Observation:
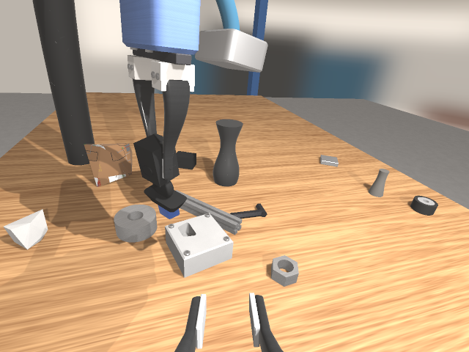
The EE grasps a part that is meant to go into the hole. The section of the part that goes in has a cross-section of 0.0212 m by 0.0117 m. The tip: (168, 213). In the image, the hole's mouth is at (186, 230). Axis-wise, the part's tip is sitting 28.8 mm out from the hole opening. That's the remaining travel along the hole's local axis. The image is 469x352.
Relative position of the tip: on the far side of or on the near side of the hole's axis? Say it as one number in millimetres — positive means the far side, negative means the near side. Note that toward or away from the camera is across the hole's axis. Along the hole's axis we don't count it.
-6.3
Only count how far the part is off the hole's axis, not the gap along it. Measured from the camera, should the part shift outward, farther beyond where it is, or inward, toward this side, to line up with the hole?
Outward
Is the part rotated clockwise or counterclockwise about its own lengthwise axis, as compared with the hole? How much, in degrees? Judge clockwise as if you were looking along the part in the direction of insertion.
Counterclockwise, 22°
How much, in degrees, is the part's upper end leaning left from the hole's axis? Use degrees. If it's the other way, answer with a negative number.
+6
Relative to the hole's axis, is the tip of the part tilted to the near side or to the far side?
Far side
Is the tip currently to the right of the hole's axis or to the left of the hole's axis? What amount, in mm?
Left, 17.4 mm
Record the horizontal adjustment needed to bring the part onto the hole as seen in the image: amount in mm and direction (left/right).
17.4 mm right
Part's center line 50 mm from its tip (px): (160, 172)
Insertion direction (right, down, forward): [-0.08, 0.88, 0.47]
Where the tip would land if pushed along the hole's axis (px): (170, 235)
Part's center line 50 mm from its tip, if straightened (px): (166, 168)
